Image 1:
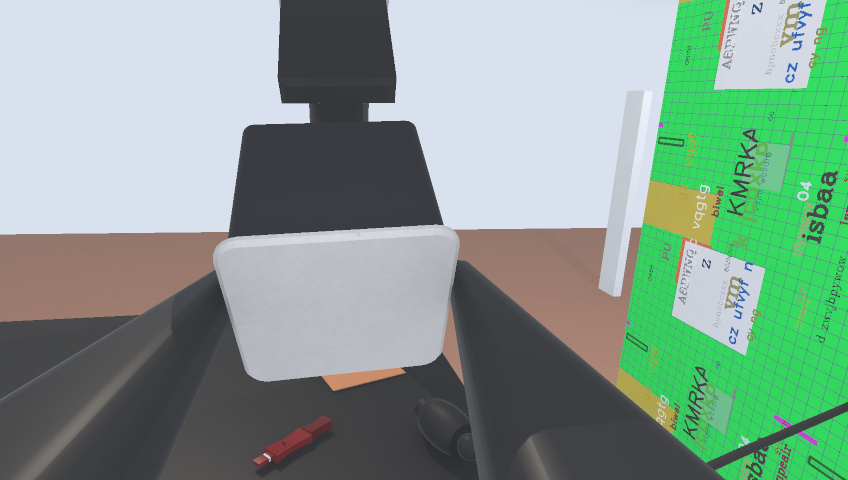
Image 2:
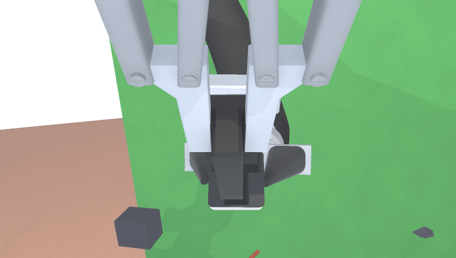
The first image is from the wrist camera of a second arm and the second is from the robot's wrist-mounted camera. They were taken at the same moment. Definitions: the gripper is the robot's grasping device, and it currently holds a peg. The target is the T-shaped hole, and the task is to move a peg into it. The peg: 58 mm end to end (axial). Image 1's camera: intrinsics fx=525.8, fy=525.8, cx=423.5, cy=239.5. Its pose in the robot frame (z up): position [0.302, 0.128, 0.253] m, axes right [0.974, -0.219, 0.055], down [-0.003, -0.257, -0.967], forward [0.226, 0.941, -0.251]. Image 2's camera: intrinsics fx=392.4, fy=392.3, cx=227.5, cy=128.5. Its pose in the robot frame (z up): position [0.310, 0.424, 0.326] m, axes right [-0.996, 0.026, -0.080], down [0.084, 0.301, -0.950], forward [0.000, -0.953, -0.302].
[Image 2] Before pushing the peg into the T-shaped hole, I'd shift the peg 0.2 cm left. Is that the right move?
Not yet. That move goes the wrong way. Swing the peg's tail end 14 degrees down in the image, pivoting on its leading end. Move the peg 0.2 cm right. Then push it straight in.

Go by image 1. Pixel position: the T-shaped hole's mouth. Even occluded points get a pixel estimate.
[335, 190]

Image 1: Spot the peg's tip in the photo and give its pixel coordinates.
[340, 124]

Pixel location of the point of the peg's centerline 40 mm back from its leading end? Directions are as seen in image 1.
[334, 14]

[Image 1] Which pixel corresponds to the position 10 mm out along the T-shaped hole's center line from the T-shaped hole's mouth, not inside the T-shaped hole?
[333, 160]

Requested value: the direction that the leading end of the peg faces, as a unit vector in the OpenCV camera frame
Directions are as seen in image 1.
[0.12, 0.84, -0.52]

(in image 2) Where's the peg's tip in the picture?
[232, 175]

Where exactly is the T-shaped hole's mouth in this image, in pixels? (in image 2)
[236, 178]

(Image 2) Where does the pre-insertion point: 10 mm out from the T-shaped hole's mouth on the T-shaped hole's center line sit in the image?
[236, 177]

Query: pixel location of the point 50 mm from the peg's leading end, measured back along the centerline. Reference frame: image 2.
[227, 132]

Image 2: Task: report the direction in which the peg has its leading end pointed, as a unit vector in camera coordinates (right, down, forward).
[0.04, 0.42, 0.91]

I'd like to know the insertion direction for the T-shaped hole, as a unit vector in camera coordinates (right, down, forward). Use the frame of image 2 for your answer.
[0.02, 0.20, 0.98]

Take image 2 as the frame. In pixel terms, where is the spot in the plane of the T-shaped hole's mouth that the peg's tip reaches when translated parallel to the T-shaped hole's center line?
[232, 178]

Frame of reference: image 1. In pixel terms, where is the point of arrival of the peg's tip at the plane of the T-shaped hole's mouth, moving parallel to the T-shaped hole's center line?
[346, 189]

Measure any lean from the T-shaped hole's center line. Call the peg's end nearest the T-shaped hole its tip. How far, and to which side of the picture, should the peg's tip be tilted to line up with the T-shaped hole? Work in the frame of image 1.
2° to the right

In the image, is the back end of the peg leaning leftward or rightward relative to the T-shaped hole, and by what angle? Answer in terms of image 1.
Rightward, 2°
